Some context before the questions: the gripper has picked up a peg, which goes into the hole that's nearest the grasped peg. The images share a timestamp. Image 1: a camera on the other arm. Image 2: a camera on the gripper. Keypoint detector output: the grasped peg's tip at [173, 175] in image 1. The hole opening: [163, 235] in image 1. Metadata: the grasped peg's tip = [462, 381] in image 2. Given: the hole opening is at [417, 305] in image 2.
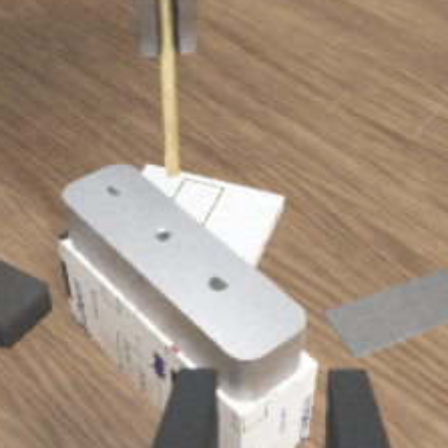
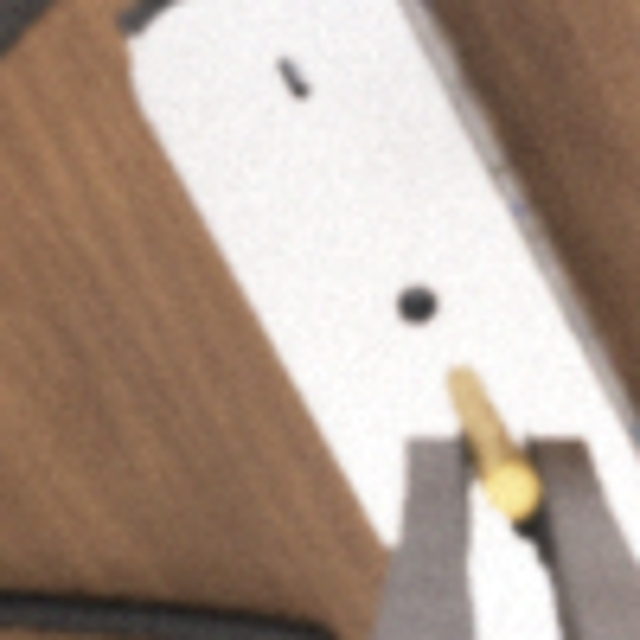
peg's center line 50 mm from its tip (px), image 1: [165, 19]
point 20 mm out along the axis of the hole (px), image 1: [160, 189]
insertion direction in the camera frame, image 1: [-0.07, 0.68, 0.73]
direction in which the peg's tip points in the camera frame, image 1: [-0.05, 0.77, 0.63]
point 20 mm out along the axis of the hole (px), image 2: [420, 349]
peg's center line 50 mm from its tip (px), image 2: [499, 464]
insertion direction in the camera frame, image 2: [0.00, -0.27, 0.96]
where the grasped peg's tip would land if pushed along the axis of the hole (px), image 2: [453, 319]
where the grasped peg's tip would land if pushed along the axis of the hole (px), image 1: [176, 236]
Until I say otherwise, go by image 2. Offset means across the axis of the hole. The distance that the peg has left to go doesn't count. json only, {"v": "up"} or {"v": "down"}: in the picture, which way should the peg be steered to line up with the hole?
{"v": "up"}
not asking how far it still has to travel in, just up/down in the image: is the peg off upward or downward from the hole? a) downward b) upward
a
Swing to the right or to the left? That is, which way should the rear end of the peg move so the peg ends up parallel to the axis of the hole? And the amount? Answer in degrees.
left, 1 degree
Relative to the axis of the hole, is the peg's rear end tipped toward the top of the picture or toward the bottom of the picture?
up
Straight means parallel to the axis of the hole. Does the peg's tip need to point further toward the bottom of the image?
No
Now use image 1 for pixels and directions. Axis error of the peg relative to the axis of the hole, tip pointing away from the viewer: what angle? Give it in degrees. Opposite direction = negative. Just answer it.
-8
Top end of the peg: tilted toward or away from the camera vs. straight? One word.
away
